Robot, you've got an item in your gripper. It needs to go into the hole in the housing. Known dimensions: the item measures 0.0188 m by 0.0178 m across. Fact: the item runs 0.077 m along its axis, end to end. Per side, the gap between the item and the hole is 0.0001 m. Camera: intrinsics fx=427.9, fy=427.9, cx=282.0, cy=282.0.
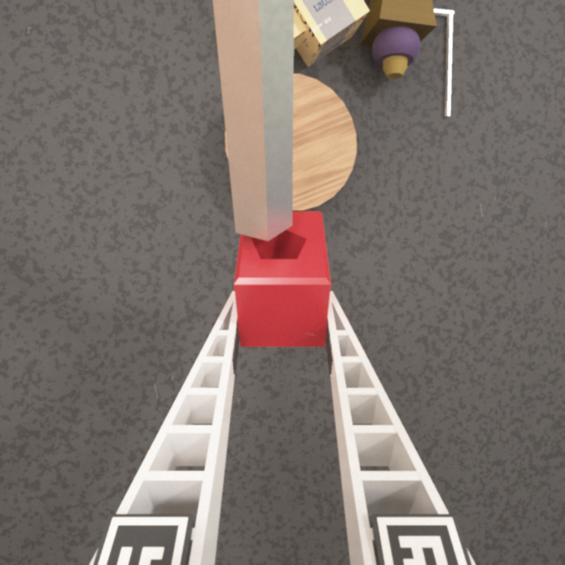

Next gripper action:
Turn the item 24 degrees counterclockwise, as seen from its rear end. Move the item 5.3 mm right and 3.8 mm towards the camera. Then guide it straight in.
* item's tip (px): (262, 223)
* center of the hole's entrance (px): (279, 244)
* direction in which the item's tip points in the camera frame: [0.01, 0.75, 0.66]
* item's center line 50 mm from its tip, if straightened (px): (256, 58)
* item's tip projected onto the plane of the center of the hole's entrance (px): (263, 237)
